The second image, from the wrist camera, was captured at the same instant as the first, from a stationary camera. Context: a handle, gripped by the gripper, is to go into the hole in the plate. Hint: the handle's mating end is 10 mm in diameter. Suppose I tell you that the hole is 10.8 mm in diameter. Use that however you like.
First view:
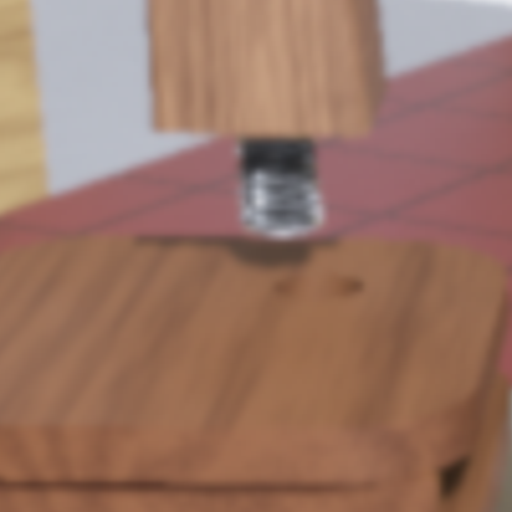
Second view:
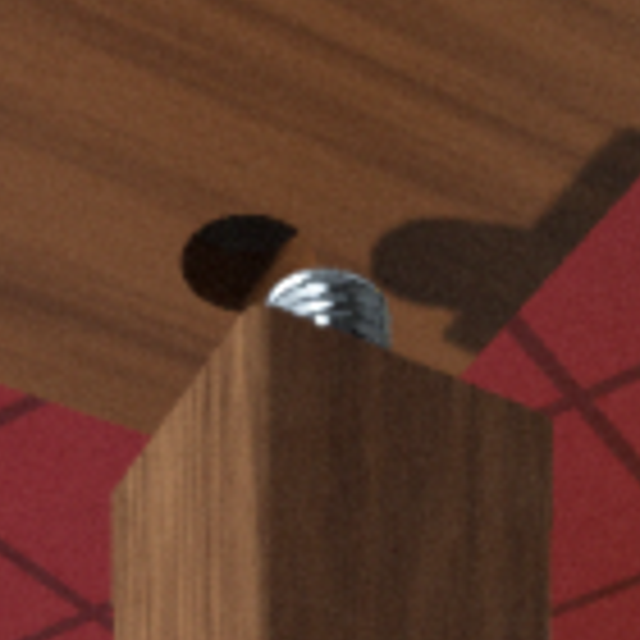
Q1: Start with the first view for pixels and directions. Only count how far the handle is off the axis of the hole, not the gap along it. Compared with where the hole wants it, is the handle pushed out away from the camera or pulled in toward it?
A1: Pushed out
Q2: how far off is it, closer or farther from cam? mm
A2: farther, 5.1 mm
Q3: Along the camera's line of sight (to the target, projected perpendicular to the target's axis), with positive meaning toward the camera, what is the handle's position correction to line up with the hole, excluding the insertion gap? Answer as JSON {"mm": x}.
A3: {"mm": 5.1}
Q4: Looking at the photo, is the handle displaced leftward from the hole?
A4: Yes
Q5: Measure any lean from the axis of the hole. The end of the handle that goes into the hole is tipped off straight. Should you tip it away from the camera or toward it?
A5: toward
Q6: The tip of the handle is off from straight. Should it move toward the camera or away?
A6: toward
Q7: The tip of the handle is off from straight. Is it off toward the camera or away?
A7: away
